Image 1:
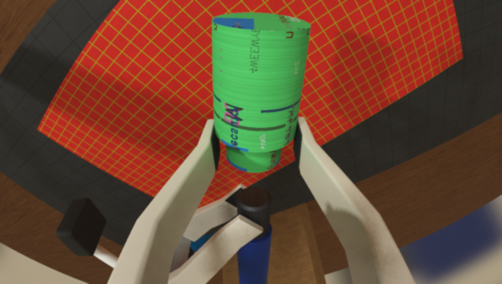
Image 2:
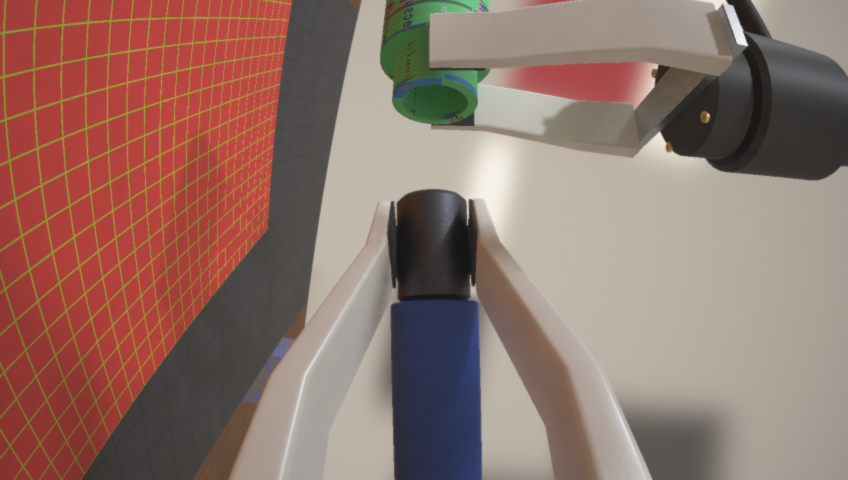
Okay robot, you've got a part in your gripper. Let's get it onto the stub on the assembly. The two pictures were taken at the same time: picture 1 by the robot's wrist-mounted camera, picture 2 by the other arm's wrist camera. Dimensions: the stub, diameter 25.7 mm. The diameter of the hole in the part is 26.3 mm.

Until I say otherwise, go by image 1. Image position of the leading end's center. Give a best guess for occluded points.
[253, 154]
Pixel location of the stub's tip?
[253, 196]
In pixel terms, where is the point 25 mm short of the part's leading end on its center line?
[255, 120]
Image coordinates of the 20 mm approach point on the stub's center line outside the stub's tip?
[254, 175]
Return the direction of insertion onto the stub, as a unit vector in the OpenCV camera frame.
[0.00, 0.83, 0.55]
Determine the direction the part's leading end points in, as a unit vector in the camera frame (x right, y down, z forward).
[-0.04, 0.80, 0.60]
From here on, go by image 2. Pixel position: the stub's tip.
[431, 198]
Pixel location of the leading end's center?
[434, 103]
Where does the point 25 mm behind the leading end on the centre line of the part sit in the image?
[436, 55]
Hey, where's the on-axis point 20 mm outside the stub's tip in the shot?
[430, 149]
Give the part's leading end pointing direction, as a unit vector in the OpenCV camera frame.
[-0.03, 0.96, -0.27]
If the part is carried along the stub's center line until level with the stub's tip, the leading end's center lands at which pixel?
[438, 198]
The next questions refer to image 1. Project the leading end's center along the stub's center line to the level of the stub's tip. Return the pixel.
[253, 198]
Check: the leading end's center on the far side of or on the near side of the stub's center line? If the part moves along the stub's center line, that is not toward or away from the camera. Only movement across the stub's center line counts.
near side
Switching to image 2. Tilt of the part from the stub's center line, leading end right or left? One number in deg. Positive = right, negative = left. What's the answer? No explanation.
-3
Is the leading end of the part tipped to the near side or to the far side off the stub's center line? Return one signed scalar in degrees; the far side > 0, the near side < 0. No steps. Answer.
-3
